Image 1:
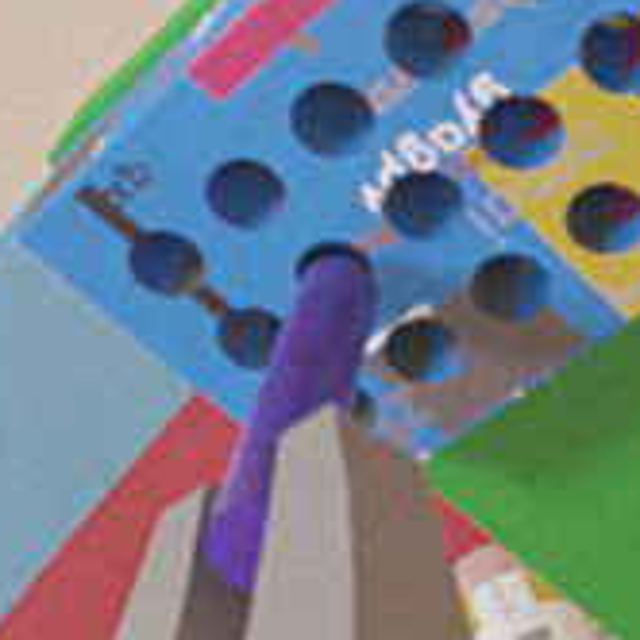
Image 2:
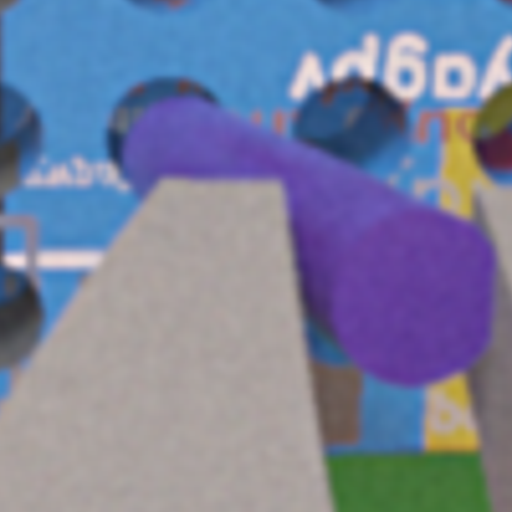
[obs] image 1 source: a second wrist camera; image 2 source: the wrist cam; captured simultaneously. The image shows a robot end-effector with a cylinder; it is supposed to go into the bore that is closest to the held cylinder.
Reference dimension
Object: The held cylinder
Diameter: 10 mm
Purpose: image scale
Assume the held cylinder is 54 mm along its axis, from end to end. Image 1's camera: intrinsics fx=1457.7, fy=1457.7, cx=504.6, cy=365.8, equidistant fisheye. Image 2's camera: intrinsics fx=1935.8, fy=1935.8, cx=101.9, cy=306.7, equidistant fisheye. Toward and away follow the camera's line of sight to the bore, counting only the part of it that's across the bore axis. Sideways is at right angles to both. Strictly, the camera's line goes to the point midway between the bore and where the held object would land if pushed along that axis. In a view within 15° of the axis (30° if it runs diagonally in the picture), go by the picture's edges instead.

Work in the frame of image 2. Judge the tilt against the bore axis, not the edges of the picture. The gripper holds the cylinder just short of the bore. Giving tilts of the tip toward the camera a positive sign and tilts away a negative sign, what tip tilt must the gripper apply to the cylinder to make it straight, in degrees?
+3°
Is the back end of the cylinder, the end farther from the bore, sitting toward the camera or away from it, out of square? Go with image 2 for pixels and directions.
Toward the camera
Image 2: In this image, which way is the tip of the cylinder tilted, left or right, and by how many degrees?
Left, 10 degrees
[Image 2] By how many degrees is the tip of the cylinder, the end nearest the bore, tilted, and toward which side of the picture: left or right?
10° to the left
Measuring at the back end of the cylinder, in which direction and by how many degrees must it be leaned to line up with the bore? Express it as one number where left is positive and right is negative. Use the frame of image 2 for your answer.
+10°
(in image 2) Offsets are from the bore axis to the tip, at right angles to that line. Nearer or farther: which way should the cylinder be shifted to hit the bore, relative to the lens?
Nearer
